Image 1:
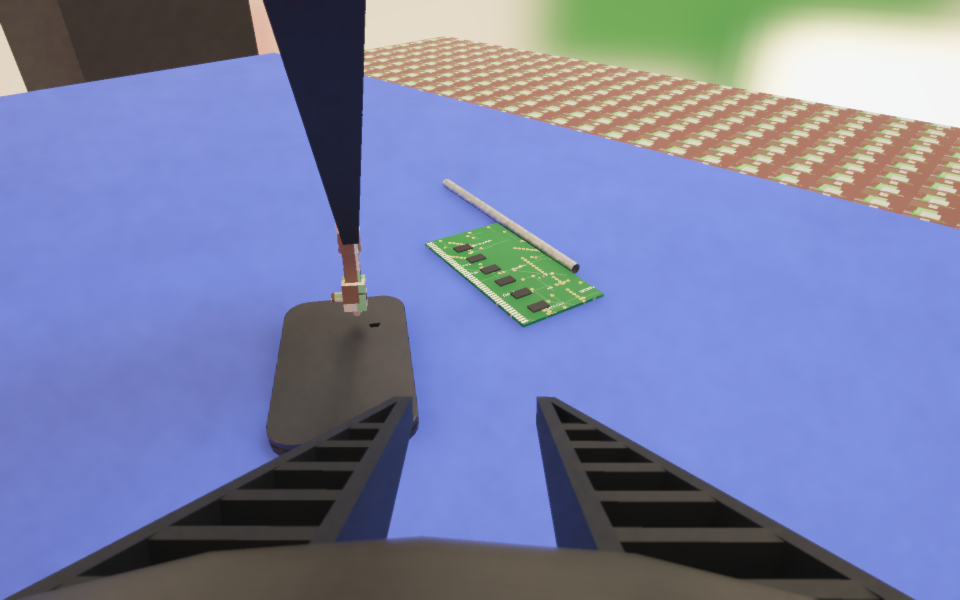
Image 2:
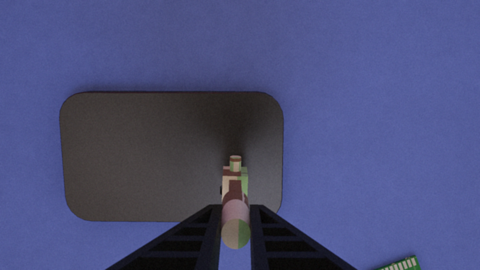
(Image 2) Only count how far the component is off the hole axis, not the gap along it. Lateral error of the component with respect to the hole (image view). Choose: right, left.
Right
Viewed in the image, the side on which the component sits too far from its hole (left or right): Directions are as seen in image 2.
Right
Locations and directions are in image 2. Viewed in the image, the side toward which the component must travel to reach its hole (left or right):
Left
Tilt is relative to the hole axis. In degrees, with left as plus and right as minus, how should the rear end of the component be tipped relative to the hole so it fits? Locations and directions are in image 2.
+2°
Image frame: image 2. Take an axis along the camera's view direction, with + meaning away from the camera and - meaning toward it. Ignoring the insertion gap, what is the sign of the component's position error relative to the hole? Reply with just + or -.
-
